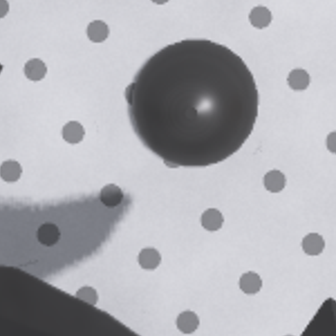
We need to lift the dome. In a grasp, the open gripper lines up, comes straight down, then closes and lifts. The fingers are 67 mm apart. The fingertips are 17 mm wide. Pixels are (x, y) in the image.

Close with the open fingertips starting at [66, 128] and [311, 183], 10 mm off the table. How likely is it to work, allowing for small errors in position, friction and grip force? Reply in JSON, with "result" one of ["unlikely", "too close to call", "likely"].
{"result": "too close to call"}
